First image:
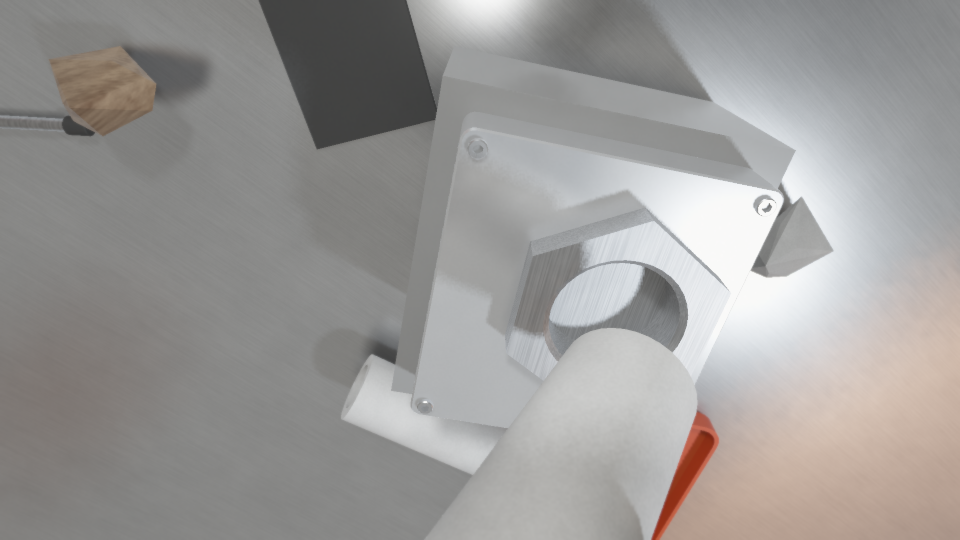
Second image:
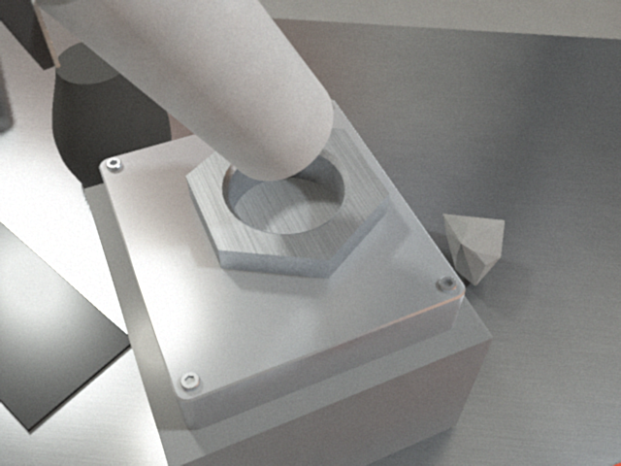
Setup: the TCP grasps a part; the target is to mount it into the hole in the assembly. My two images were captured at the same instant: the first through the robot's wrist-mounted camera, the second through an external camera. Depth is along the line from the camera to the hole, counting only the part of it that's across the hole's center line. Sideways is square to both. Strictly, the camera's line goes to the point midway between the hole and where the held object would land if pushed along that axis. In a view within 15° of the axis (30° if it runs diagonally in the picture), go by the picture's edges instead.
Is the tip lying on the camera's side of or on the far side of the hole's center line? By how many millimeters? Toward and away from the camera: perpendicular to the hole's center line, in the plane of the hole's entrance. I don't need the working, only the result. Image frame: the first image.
0 mm
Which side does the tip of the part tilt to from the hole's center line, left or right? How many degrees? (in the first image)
28 degrees right
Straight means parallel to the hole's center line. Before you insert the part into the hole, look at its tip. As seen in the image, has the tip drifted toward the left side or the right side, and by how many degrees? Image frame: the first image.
The right side, 28 degrees
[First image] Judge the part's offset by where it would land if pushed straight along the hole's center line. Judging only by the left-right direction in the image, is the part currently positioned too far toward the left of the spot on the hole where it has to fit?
Yes
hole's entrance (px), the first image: x=615, y=324
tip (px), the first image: x=625, y=388
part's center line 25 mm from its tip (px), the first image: x=592, y=448
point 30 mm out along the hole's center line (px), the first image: x=637, y=386
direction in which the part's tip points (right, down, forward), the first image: [0.51, -0.41, 0.76]
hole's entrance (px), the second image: x=286, y=184
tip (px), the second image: x=278, y=126
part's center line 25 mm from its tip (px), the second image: x=239, y=86
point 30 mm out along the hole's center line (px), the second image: x=284, y=119
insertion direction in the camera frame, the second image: [-0.01, 0.63, 0.78]
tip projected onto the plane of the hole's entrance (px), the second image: x=281, y=190
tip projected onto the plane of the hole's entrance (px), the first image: x=605, y=327
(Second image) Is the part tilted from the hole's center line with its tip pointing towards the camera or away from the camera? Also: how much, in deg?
17 degrees away
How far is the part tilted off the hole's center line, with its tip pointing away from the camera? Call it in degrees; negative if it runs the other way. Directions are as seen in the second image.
+17
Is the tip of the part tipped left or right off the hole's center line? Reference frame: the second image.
right
